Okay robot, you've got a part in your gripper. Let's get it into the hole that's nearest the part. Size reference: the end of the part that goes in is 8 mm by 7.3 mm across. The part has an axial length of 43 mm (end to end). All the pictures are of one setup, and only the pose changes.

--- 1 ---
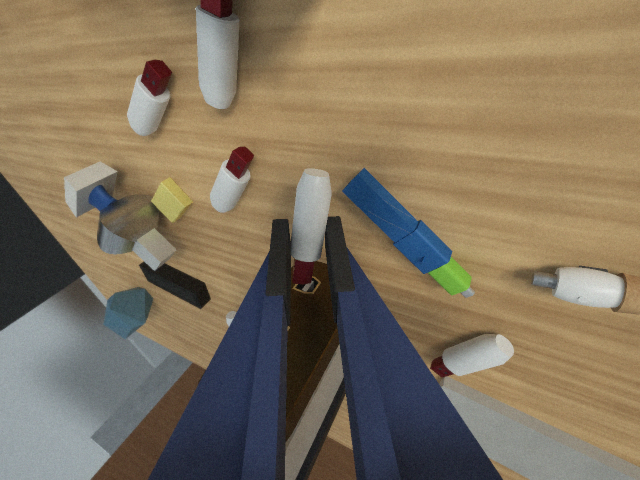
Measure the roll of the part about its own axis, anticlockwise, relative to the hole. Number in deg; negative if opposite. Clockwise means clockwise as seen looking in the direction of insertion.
31.5
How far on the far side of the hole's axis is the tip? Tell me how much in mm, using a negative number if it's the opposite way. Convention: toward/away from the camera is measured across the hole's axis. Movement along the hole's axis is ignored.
-3.0
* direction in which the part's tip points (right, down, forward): [-0.15, 0.87, 0.47]

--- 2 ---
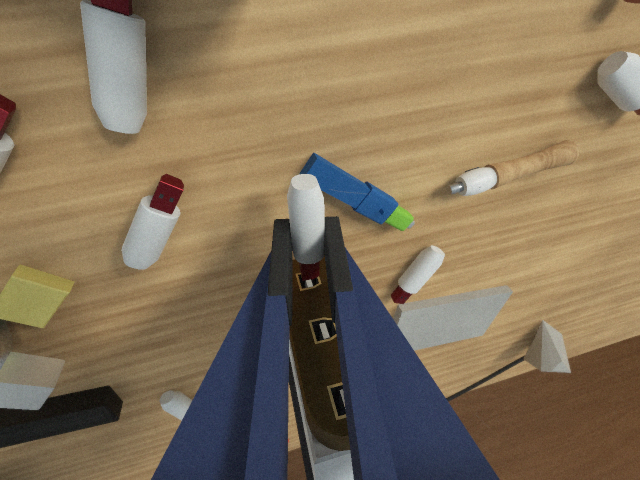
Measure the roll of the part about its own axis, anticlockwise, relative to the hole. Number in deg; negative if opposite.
-3.1
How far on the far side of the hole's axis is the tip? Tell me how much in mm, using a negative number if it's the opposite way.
1.2
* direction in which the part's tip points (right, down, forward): [0.01, 0.73, 0.69]

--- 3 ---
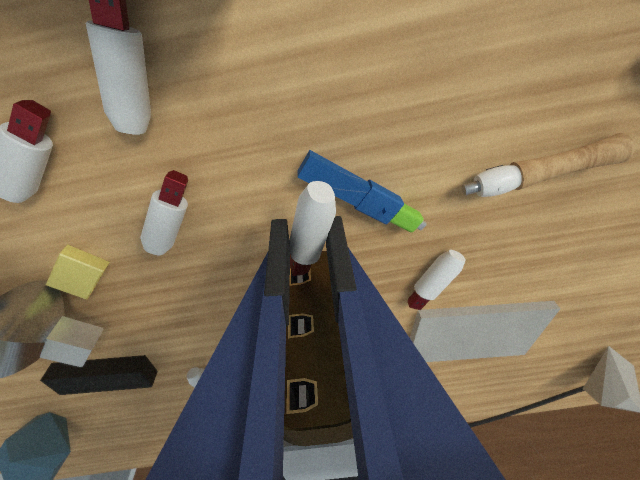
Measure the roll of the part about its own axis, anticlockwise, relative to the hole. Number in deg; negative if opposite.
12.3
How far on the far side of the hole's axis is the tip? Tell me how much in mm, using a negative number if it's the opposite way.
1.4
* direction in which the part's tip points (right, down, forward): [-0.22, 0.60, 0.77]

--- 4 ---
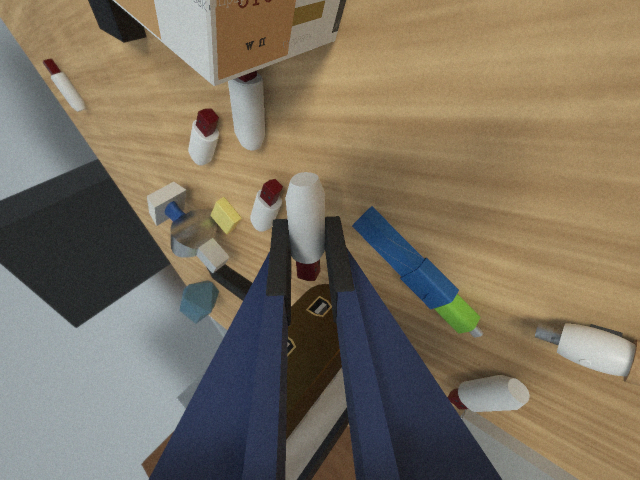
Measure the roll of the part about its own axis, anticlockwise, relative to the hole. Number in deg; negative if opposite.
17.9
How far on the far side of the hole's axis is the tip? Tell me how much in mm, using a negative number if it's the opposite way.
-0.8
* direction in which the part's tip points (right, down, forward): [0.01, 0.77, 0.64]

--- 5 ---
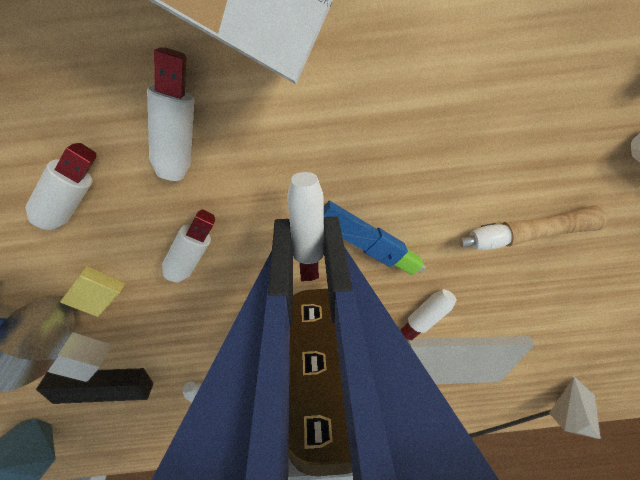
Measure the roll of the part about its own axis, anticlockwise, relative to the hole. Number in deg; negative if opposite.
0.0
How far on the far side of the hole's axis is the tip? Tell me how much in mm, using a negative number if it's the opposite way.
0.0
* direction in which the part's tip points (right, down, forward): [0.01, 0.77, 0.64]

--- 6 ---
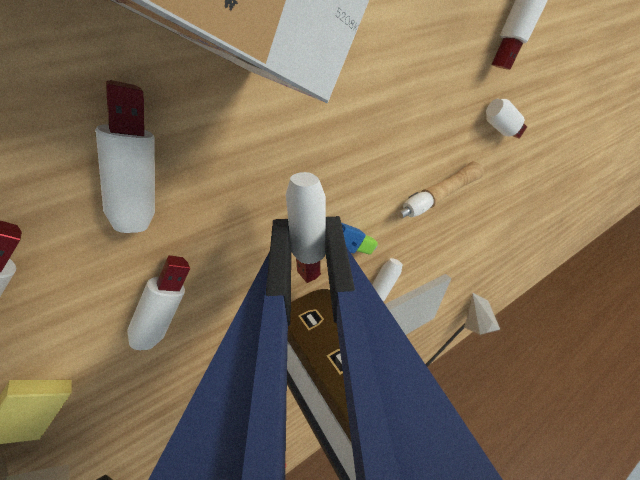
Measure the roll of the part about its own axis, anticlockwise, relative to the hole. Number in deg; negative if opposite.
0.0
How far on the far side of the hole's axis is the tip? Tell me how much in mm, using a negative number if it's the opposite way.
-0.1
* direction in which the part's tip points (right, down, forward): [0.01, 0.77, 0.64]

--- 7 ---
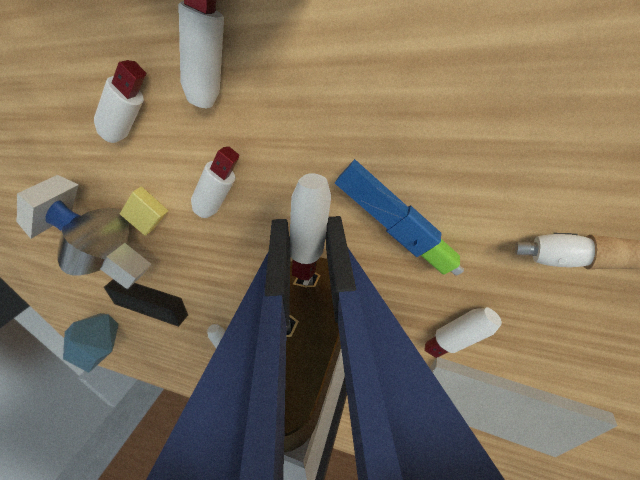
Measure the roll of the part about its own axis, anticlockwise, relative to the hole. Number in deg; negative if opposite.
-9.2
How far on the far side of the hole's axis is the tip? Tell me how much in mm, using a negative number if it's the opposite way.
-0.8
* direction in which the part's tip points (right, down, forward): [-0.10, 0.74, 0.66]

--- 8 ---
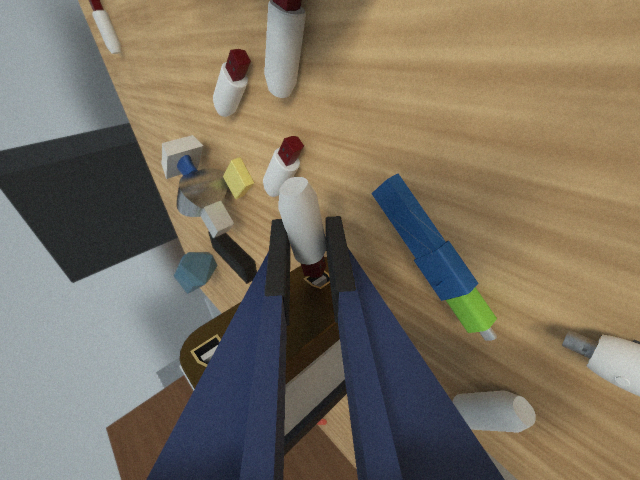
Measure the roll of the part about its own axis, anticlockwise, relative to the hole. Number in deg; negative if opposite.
26.4
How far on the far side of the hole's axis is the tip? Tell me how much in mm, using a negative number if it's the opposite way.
1.3
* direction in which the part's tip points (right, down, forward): [0.15, 0.67, 0.73]
